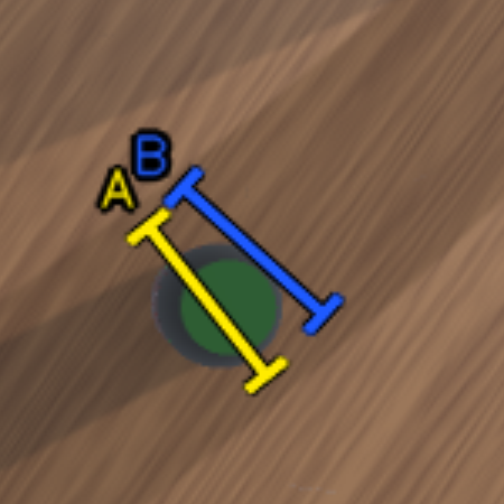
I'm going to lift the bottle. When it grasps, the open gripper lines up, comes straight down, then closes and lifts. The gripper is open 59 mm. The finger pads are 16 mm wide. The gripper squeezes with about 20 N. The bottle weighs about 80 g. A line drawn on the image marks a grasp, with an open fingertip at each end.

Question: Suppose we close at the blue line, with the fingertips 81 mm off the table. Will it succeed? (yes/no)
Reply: no
